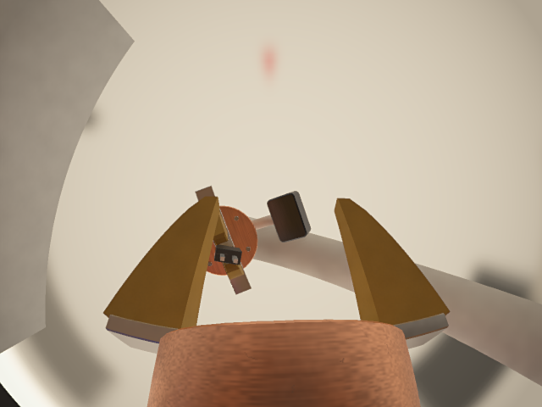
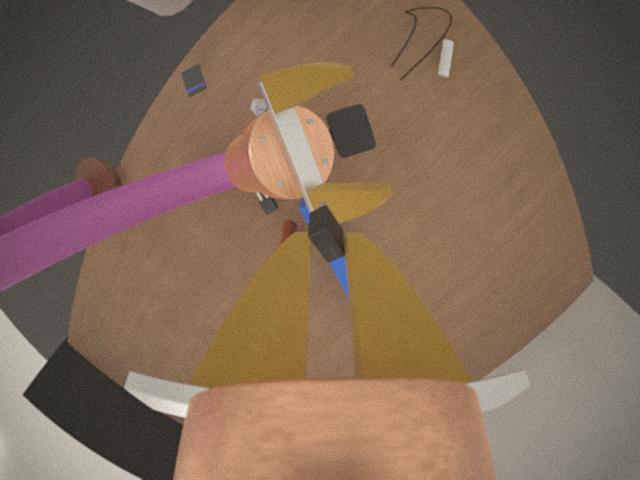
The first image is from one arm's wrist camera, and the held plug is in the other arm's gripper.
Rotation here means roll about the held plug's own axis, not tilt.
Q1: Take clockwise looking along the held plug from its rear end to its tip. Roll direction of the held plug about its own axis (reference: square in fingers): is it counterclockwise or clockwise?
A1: Counterclockwise
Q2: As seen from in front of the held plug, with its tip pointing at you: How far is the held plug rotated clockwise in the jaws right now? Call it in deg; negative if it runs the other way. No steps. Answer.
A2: 31
